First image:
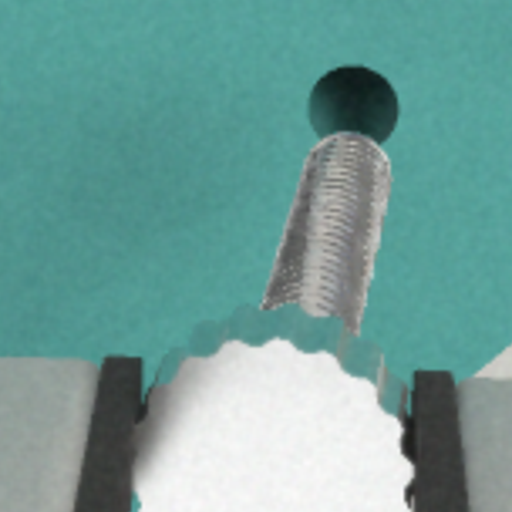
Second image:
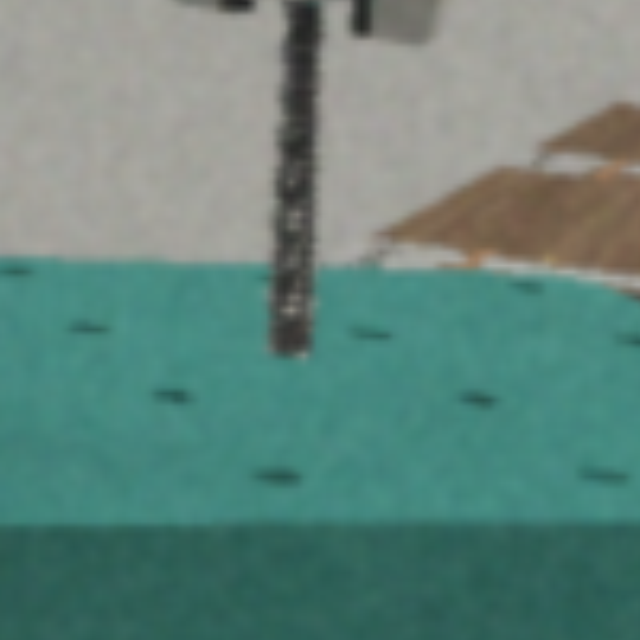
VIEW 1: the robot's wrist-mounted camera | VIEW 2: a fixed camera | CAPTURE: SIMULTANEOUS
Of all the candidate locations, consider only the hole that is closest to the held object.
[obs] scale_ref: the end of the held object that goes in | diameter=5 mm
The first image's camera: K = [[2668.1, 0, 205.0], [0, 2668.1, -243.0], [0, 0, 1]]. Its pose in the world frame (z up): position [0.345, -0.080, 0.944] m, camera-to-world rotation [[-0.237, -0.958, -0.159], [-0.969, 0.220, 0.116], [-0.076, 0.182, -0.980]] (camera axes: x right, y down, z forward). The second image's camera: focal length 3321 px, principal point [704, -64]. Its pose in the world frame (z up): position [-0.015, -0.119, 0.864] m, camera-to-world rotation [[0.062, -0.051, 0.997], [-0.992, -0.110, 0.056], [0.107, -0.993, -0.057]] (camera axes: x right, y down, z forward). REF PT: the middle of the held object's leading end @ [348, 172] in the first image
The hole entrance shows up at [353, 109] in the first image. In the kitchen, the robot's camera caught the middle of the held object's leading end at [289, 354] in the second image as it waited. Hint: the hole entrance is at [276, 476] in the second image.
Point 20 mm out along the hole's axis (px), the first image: [345, 227]
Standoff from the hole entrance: 11.9 mm
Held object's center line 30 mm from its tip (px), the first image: [290, 391]
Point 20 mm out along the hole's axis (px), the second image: [297, 270]
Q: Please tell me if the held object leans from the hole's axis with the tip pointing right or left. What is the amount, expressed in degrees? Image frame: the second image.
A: Right, 3°
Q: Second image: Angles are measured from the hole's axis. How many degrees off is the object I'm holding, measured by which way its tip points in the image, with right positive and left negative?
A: 3°
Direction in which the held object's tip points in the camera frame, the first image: [0.14, -0.18, 0.97]
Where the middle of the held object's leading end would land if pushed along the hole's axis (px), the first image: [353, 106]
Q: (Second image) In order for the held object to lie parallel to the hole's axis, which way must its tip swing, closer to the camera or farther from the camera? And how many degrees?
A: Farther, 2°
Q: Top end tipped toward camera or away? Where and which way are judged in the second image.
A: away
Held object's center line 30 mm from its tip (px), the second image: [303, 42]
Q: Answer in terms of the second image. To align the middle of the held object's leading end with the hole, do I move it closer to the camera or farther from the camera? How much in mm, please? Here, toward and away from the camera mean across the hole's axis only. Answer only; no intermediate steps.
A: Closer, 0.2 mm
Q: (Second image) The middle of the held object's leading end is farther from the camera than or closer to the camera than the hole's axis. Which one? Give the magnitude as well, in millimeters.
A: Farther, 0.2 mm
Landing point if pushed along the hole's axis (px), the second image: [276, 475]
